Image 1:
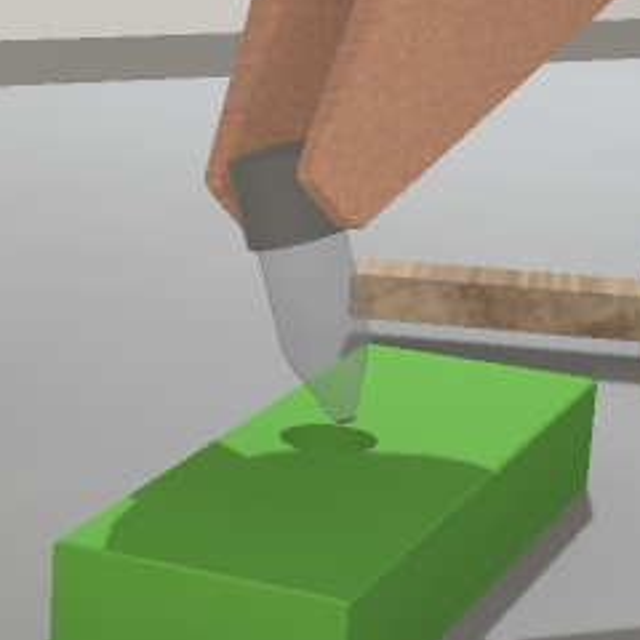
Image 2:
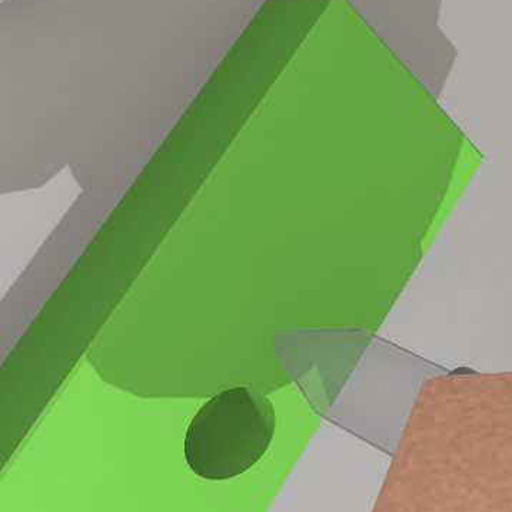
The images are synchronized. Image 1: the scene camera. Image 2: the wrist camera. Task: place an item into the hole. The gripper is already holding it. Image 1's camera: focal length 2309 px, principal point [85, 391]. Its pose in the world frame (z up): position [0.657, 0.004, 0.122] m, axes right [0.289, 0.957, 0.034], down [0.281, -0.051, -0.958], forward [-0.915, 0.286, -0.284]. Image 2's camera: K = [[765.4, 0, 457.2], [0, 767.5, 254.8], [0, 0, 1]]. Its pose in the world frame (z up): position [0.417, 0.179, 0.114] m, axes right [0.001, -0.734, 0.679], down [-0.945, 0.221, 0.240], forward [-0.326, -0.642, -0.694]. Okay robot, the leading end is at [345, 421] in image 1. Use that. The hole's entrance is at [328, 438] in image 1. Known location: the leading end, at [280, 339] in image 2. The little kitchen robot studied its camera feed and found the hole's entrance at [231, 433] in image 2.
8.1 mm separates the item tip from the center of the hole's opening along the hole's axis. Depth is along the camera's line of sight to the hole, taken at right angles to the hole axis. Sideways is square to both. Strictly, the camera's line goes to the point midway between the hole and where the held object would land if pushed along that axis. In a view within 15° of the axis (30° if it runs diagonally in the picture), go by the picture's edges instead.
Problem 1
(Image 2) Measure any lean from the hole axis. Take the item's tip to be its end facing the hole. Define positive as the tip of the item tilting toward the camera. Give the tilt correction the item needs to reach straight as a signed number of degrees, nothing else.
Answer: -16.5
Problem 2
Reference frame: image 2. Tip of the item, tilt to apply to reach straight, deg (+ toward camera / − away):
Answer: -16.5°
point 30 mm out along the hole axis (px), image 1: [341, 241]
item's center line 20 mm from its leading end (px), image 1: [312, 284]
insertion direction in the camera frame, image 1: [-0.03, 0.96, 0.28]
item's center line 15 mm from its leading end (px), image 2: [365, 383]
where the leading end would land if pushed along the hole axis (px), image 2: [251, 322]
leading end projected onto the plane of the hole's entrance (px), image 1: [341, 475]
